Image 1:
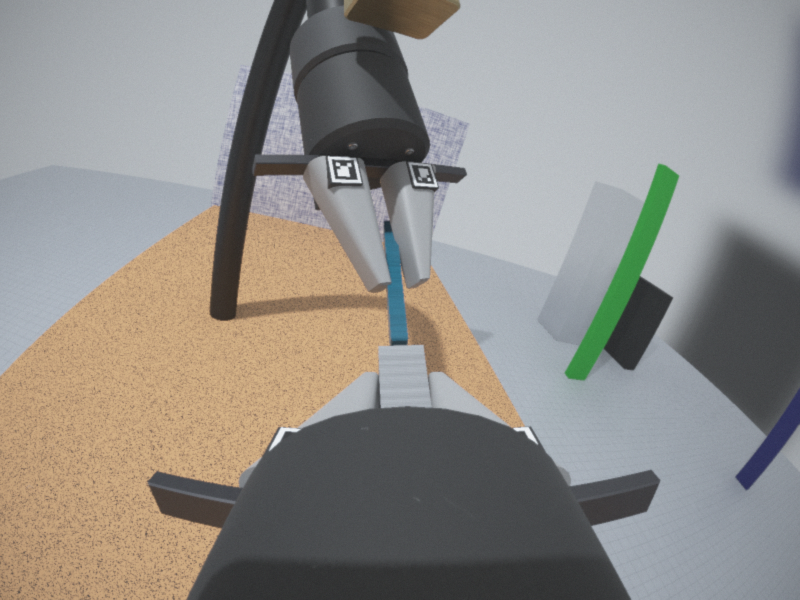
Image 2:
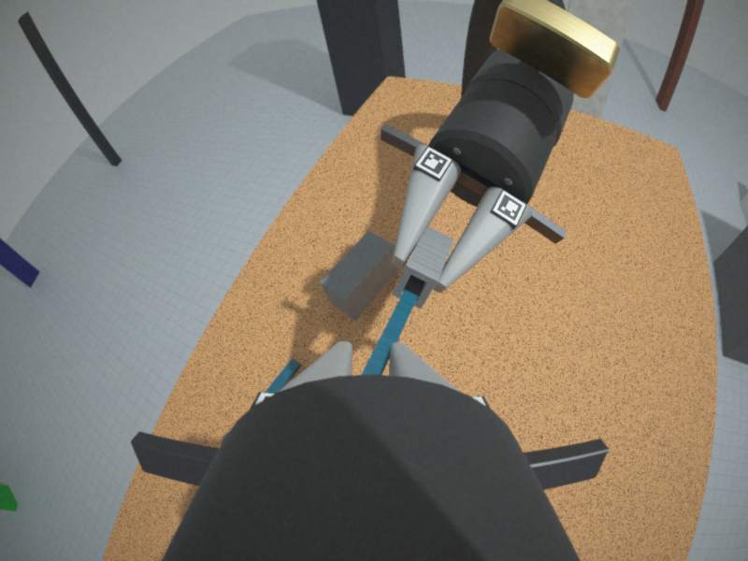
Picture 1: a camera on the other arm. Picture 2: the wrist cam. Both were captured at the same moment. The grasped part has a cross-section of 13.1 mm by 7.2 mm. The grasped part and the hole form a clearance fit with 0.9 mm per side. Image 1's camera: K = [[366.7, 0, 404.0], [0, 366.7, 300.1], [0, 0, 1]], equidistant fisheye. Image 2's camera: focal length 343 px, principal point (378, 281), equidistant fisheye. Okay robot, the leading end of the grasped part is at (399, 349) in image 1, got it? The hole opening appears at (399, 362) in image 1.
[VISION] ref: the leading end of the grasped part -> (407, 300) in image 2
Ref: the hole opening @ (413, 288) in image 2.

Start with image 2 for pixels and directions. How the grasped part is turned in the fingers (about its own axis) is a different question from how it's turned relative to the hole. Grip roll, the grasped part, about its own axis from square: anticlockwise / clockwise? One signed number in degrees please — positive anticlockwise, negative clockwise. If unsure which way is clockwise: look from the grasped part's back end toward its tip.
-15
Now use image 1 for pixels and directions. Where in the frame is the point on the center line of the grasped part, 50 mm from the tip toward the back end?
(392, 270)
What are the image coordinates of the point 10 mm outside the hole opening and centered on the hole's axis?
(397, 342)
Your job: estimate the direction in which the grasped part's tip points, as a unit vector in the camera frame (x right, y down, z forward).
[0.07, 0.72, -0.69]
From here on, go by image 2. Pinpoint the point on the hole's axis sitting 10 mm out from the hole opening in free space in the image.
(407, 301)
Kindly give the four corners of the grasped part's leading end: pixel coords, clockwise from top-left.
(405, 290), (416, 295), (408, 310), (397, 305)
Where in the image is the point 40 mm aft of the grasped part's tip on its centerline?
(377, 362)
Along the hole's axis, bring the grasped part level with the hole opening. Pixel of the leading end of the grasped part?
(411, 290)
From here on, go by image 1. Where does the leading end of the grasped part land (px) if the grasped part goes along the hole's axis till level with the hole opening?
(400, 364)
